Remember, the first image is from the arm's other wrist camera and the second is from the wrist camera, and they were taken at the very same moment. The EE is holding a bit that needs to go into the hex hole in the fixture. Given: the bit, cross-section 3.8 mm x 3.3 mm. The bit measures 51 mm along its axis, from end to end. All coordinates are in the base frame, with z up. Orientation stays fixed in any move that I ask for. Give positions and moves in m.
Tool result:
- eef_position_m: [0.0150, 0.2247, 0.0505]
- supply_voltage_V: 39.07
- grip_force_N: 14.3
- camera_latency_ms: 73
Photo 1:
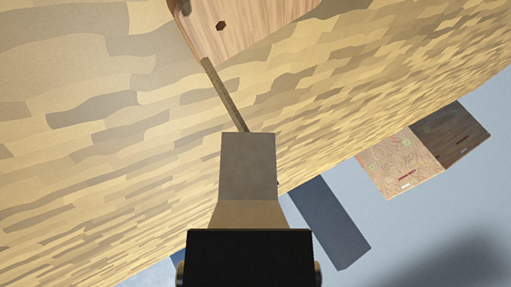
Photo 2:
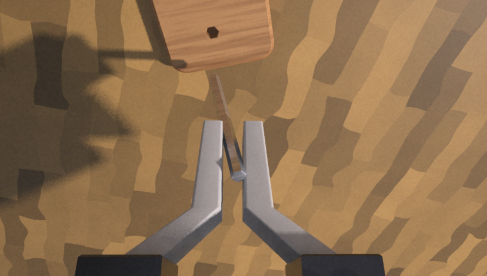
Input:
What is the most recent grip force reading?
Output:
14.3 N
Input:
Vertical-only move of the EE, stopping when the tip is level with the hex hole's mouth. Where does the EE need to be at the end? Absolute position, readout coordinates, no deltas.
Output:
[0.0150, 0.2247, 0.0398]
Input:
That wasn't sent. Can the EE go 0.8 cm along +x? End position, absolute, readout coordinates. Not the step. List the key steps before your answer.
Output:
Now at [0.0150, 0.2247, 0.0505]
Move by [0.0080, 0.0000, 0.0000]
x: 0.0150 + 0.0080 = 0.0230
y: 0.2247 + 0.0000 = 0.2247
z: 0.0505 + 0.0000 = 0.0505
=> [0.0230, 0.2247, 0.0505]
